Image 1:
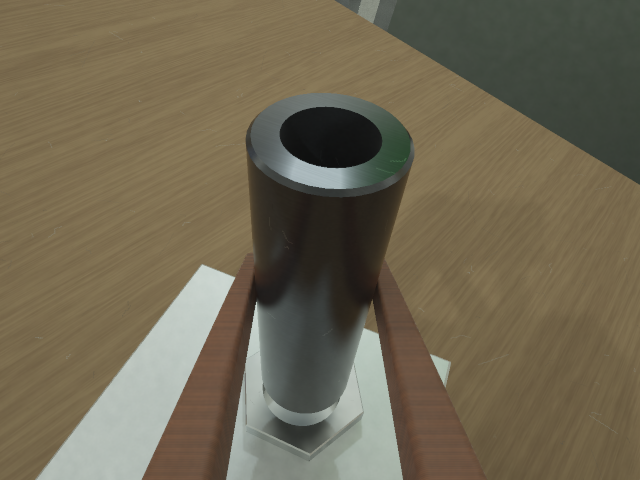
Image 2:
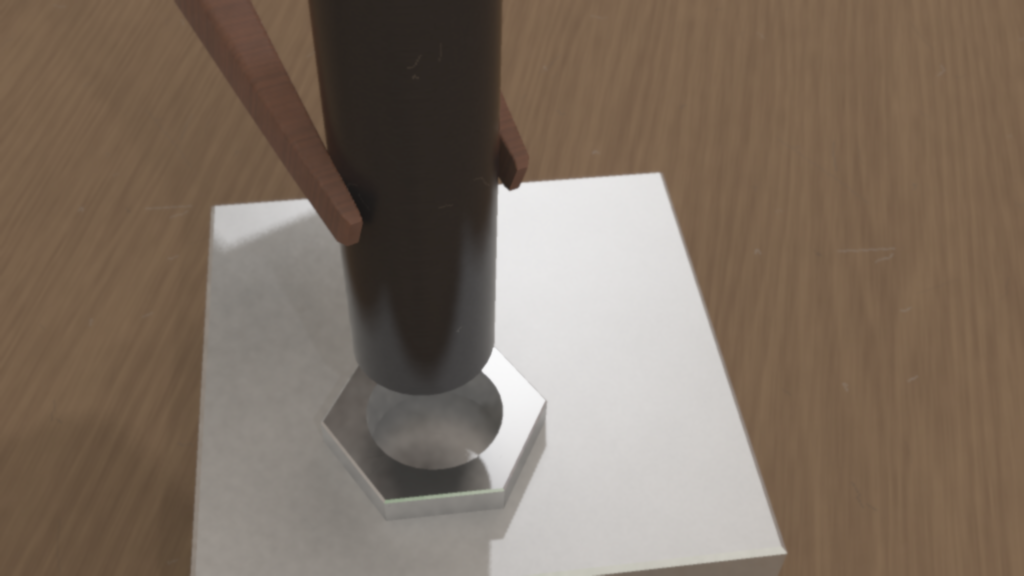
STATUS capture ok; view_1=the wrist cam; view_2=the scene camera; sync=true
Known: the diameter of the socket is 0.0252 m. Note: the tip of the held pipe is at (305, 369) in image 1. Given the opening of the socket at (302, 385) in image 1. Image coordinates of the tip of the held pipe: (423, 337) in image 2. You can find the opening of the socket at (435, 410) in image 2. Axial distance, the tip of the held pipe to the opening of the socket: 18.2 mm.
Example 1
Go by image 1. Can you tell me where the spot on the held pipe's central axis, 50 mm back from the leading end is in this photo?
(317, 258)
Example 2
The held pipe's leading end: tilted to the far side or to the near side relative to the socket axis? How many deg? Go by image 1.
0°
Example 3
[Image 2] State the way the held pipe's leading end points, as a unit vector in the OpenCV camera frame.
[-0.03, 0.66, 0.75]
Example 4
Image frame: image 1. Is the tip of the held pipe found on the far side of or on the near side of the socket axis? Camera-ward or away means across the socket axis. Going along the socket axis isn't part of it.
near side
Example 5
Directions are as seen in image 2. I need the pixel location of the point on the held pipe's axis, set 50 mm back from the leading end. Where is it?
(412, 113)
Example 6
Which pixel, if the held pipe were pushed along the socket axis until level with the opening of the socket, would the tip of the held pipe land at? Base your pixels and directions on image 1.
(302, 394)
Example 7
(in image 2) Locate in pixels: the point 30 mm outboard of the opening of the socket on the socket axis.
(430, 304)
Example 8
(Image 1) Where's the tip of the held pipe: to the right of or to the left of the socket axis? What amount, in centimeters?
right, 0.04 cm
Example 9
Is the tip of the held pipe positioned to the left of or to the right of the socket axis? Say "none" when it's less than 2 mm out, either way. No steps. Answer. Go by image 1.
none
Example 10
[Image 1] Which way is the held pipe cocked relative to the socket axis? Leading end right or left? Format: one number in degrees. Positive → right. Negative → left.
0
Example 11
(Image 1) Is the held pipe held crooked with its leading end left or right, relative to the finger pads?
left
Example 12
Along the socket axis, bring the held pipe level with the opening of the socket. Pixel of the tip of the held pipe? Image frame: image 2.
(426, 399)
